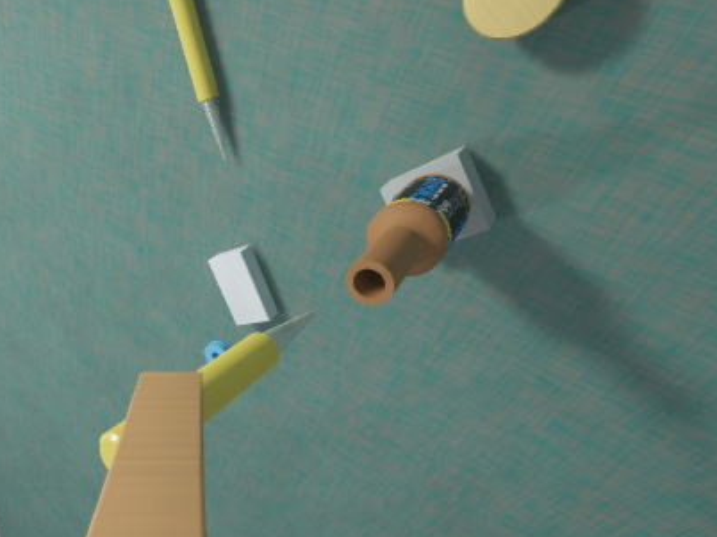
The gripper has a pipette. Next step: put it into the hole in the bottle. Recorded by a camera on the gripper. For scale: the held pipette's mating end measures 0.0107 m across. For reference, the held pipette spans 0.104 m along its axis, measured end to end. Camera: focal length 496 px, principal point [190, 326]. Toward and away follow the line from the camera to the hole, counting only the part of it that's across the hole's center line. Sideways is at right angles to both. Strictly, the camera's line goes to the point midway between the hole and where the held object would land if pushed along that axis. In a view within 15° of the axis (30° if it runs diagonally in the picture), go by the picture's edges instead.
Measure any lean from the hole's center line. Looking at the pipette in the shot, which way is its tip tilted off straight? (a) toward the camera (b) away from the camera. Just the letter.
b
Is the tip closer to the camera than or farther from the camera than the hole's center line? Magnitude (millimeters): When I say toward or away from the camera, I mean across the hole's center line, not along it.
Farther, 13.7 mm
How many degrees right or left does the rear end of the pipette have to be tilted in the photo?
5.5° right.
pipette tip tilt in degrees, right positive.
5.5
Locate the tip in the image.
[312, 313]
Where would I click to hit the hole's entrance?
[368, 283]
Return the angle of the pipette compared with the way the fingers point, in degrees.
36.9°
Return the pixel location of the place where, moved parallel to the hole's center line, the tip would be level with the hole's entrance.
[332, 292]
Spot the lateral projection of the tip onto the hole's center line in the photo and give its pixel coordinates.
[350, 305]
